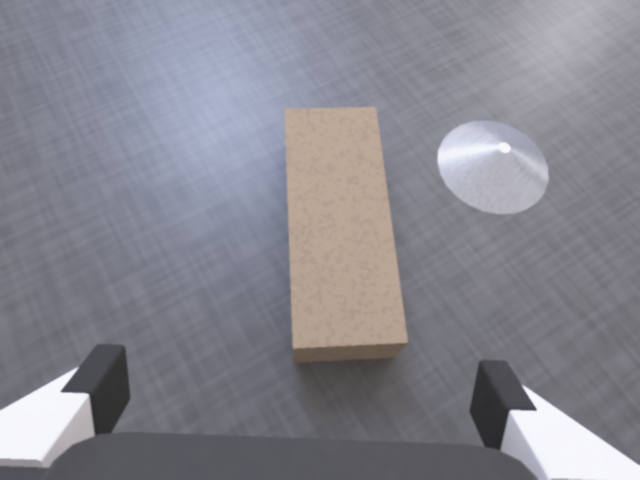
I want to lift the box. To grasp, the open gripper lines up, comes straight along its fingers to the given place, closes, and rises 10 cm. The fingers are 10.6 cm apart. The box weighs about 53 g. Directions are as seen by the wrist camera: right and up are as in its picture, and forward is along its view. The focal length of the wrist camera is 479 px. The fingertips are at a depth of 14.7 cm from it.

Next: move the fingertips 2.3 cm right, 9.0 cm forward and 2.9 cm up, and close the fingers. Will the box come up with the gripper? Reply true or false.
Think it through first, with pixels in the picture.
Open fingertips: (248, 262) and (461, 272)
Their height above the table: 1.9 cm
Way in: clear.
The fingers overlap it by 2.7 cm from their tips.
Width at the pads: 5.4 cm
Once gripped, the pads press on it about 5° from head-on.
Weight: about 53 g
Center of mass: (337, 227)
The pads can hold that.
Answer: true
